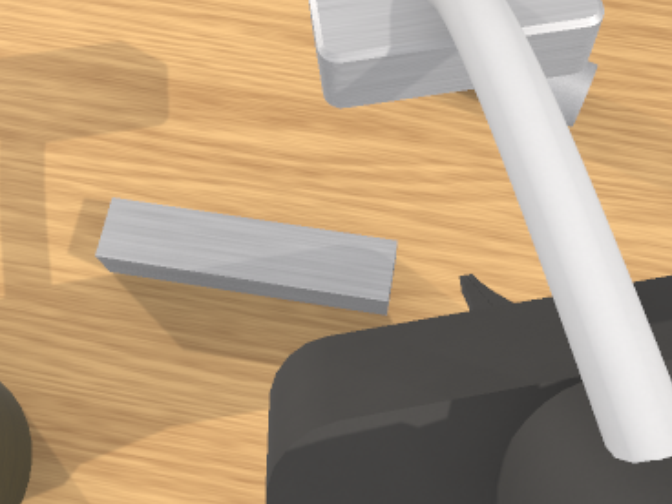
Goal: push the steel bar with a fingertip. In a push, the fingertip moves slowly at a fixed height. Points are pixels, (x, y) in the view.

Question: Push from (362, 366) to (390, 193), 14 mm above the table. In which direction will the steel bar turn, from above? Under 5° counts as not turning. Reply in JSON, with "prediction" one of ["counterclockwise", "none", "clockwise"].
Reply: {"prediction": "counterclockwise"}
